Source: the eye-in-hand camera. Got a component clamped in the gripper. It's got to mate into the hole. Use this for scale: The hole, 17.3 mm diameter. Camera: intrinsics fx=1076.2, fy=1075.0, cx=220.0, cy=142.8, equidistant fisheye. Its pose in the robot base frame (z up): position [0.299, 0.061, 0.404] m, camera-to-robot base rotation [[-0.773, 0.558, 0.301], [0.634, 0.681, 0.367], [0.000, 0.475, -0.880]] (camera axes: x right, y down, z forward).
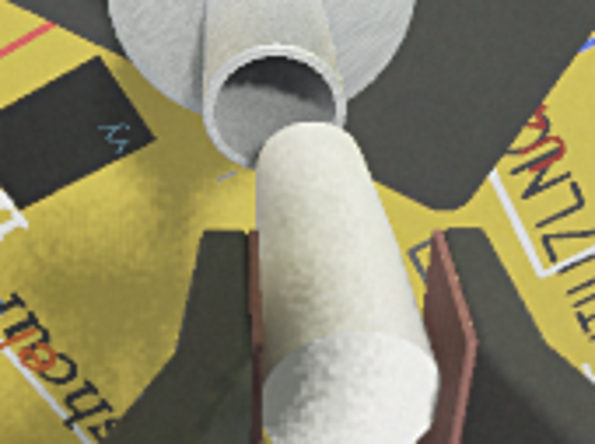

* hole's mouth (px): (274, 111)
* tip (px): (309, 169)
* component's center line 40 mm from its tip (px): (345, 370)
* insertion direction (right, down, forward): [0.00, -0.47, 0.88]
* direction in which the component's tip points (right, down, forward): [-0.02, -0.48, 0.88]
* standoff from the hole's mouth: 14.6 mm
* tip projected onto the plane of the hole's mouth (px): (302, 118)
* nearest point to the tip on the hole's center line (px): (279, 162)

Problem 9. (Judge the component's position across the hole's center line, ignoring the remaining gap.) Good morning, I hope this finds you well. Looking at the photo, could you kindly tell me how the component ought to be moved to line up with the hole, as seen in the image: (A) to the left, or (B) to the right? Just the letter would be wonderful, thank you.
A

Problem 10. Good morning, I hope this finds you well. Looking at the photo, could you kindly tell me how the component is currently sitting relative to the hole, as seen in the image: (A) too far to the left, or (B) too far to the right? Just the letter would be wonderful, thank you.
B

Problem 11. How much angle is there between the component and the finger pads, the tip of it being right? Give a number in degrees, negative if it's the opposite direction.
-1

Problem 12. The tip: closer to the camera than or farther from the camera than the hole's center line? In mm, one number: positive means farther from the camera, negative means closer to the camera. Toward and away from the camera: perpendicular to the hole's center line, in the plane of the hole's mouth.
1.6

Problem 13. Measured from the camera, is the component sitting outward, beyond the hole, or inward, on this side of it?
Outward

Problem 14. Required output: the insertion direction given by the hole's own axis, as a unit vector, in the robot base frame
[0.00, 0.00, -1.00]

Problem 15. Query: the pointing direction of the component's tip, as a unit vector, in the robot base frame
[0.01, -0.02, -1.00]

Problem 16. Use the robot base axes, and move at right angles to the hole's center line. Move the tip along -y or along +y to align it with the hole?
-y

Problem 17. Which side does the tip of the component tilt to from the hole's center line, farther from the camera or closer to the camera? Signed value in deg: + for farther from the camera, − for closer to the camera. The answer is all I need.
0

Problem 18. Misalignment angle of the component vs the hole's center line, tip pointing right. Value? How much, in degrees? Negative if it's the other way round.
-1

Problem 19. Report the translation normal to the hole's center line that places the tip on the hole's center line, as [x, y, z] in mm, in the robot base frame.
[2.4, -3.3, 0.0]
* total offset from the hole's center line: 4.0 mm
